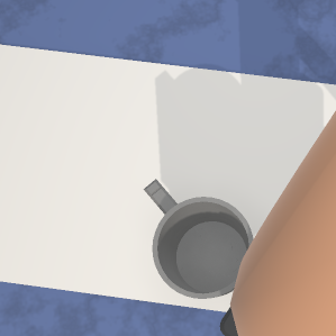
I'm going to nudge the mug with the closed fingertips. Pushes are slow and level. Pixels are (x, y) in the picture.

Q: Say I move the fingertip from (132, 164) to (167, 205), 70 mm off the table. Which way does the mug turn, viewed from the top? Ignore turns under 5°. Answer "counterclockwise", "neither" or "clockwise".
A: neither
